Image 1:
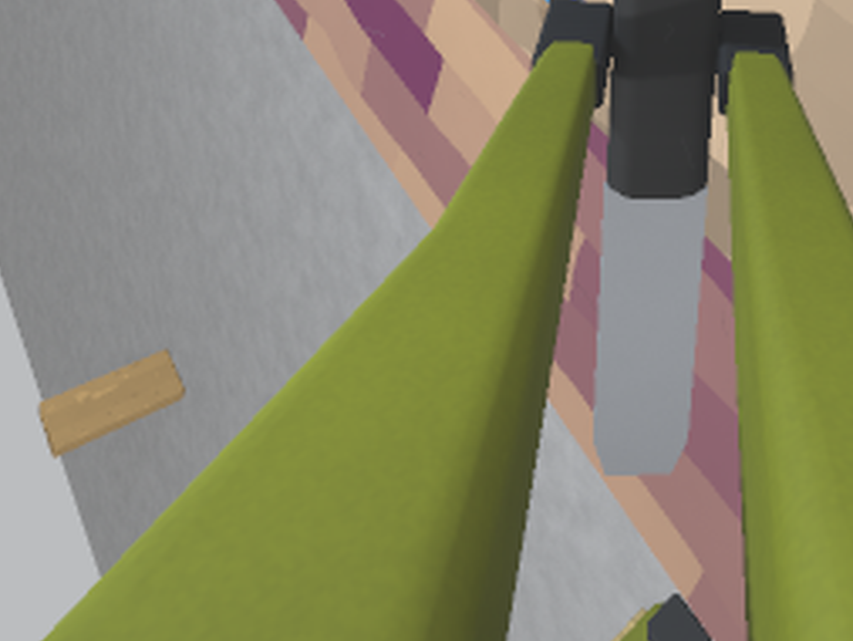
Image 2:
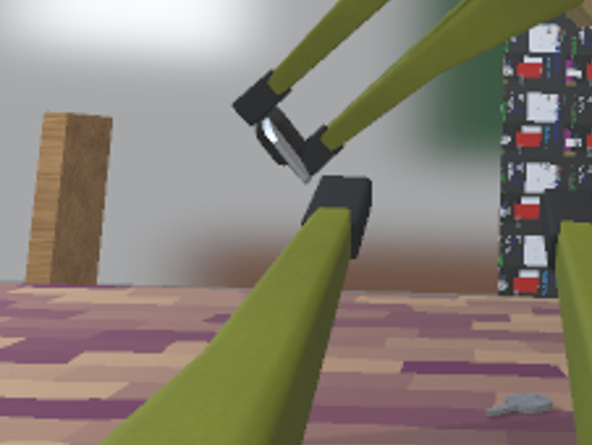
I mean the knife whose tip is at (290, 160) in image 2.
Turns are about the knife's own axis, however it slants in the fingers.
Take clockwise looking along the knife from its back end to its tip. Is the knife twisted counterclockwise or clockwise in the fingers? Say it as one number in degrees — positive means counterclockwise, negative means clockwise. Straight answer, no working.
+5

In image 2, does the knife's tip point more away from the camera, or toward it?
toward

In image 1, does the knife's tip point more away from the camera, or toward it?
away

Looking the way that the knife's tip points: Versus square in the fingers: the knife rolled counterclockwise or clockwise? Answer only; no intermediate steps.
counterclockwise
